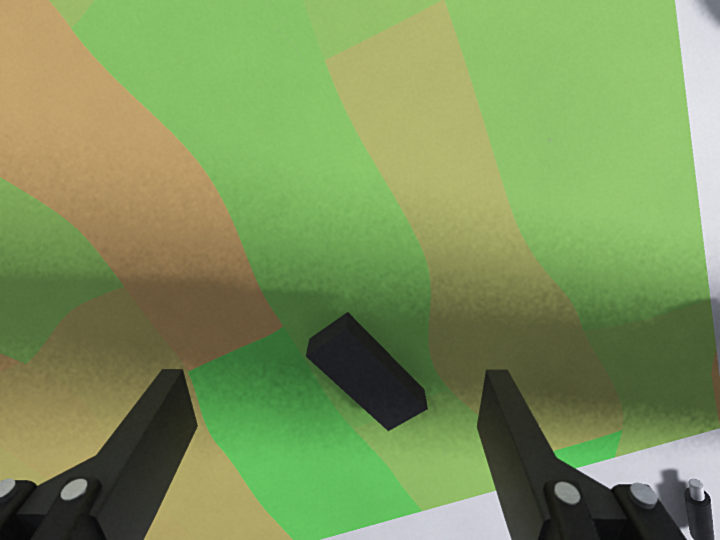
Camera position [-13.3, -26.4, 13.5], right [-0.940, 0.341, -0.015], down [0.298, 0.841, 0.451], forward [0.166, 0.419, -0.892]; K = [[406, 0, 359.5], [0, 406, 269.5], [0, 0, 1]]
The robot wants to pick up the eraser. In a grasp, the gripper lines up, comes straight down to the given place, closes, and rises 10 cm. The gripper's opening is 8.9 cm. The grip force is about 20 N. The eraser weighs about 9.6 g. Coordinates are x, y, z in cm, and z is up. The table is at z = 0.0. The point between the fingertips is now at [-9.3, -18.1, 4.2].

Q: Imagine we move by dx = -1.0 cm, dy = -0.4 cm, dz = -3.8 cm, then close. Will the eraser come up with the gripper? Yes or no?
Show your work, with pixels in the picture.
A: Open fingertips: [245, 313] and [478, 312]
Their height above the table: 0.4 cm
Way in: clear.
The fingers overlap it by 0.8 cm from their tips.
They meet a corner or a slope.
That's too steep for friction to hold.
Answer: No

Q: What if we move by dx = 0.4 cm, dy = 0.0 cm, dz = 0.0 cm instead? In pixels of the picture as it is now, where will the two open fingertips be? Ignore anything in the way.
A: [179, 402] and [467, 403]

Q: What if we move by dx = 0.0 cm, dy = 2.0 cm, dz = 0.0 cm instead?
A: [222, 442] and [494, 444]

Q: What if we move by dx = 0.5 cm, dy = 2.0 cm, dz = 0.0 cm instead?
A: [208, 444] and [479, 446]

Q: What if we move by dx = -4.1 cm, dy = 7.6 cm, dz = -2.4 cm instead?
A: [389, 461] and [602, 462]

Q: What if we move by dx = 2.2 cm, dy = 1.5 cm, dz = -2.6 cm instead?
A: [186, 390] and [415, 391]

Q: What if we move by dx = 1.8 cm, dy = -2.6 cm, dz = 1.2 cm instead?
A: [61, 380] and [402, 381]
